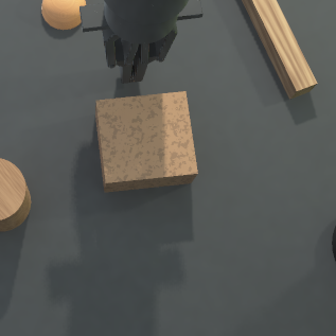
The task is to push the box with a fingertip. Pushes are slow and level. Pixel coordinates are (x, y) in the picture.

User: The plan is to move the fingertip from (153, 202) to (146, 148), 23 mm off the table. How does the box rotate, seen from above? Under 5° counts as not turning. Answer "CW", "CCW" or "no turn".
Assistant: no turn
